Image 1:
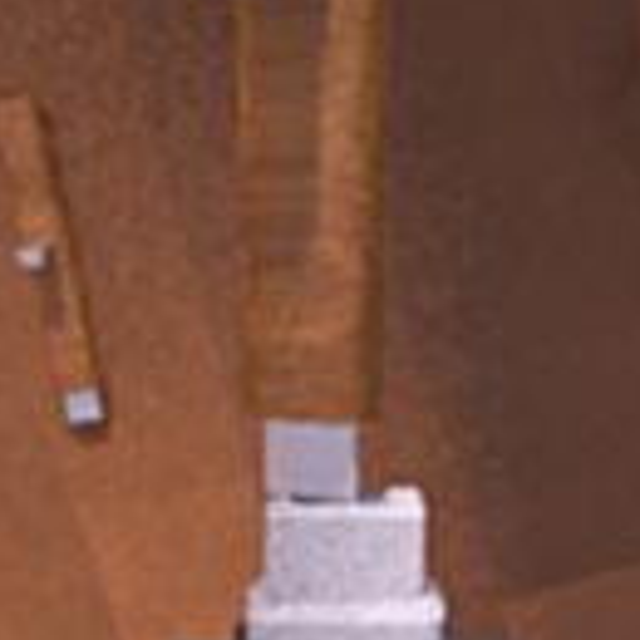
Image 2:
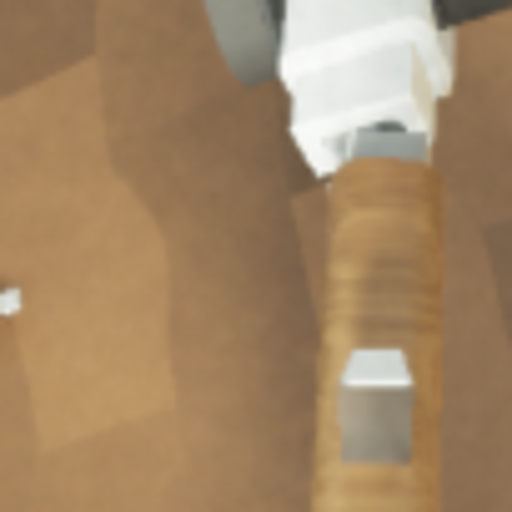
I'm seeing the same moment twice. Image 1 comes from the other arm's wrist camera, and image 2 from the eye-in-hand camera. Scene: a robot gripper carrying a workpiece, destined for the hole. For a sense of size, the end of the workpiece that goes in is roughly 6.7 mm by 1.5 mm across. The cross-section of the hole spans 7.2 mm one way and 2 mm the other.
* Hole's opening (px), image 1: (344, 499)
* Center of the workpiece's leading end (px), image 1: (310, 494)
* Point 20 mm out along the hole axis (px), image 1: (344, 191)
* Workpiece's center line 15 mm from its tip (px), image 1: (312, 267)
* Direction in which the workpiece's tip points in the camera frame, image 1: [-0.01, 0.94, 0.34]
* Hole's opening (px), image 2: (362, 139)
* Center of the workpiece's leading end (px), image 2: (389, 137)
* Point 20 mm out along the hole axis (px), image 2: (349, 329)
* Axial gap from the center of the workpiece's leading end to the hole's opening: 0 mm
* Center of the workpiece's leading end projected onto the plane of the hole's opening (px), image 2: (389, 135)
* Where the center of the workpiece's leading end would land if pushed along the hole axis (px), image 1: (310, 497)

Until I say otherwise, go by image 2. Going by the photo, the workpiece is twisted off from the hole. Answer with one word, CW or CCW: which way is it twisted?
CW

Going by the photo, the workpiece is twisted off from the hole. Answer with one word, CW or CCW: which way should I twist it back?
CCW

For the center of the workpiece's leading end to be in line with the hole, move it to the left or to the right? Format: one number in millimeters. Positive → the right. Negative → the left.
-2

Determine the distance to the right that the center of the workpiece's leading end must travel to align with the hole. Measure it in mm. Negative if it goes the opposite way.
-2

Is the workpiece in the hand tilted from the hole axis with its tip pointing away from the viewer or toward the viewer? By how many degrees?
4 degrees toward

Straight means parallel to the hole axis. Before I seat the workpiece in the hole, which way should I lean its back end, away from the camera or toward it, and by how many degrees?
Toward the camera, by 4 degrees.

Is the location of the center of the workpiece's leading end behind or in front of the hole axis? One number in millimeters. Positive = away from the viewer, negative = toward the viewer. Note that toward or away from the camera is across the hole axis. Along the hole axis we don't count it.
-1

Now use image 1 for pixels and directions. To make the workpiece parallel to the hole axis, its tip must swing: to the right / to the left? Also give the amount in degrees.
1 degree right
